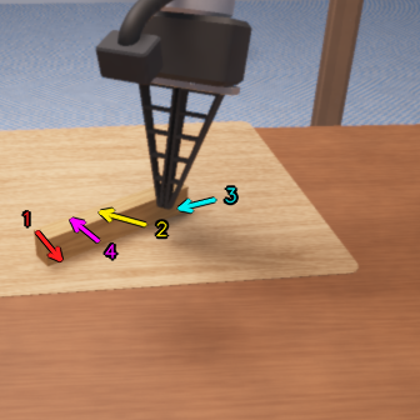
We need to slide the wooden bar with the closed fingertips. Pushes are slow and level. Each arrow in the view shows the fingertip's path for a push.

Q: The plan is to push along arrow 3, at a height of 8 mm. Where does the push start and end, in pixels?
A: From (214, 199) to (180, 208)

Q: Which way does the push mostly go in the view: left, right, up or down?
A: left

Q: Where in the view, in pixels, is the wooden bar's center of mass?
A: (116, 219)

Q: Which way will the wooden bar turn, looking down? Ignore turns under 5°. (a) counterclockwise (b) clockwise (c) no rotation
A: c
